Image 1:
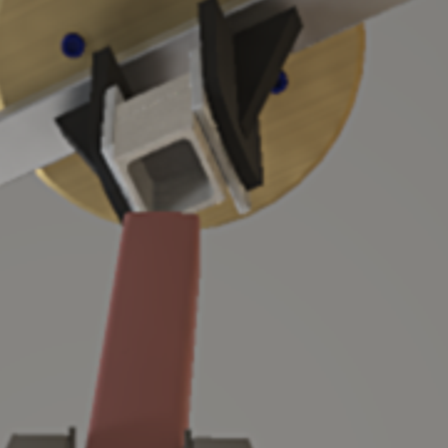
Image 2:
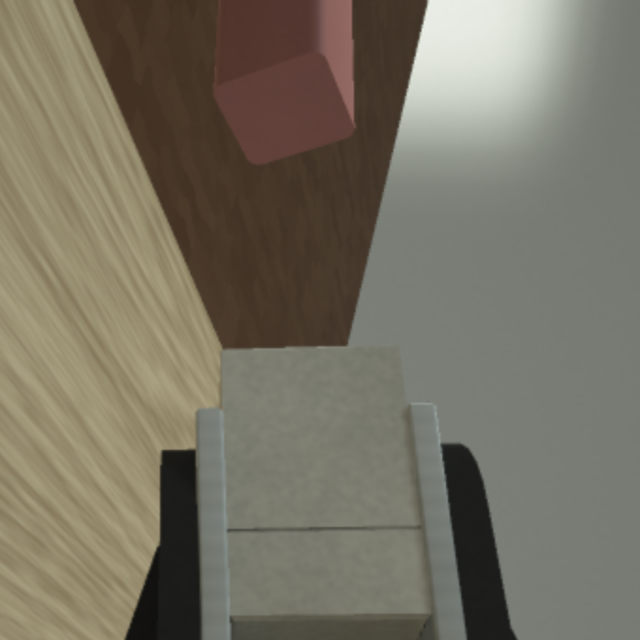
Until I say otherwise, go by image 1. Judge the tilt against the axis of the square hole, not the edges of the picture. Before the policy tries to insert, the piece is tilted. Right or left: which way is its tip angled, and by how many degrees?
Right, 3 degrees

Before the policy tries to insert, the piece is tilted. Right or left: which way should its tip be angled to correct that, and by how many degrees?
Left, 3 degrees

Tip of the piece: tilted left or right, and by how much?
Right by 3°

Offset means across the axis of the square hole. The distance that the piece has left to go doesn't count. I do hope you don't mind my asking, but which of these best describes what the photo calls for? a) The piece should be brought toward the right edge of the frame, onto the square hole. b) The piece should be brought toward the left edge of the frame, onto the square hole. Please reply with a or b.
a

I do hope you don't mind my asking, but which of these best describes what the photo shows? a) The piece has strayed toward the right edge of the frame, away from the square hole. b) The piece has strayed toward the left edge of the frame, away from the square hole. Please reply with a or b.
b

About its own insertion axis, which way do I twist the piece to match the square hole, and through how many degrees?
Counterclockwise, through 24 degrees.

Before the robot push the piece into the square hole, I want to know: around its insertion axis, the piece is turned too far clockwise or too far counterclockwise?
Too far clockwise

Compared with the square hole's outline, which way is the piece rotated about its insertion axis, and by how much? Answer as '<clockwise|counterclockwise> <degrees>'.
clockwise 24

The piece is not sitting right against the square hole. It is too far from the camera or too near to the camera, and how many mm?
Too near to the camera, by 3.2 mm.

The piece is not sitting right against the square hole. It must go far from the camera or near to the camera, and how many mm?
Far from the camera, by 3.2 mm.

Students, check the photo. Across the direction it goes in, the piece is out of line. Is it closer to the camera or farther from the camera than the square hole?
Closer

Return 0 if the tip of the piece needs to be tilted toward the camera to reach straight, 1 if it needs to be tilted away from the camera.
1

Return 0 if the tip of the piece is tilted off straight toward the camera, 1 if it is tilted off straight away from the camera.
0

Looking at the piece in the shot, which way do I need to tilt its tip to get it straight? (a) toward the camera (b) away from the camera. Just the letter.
b
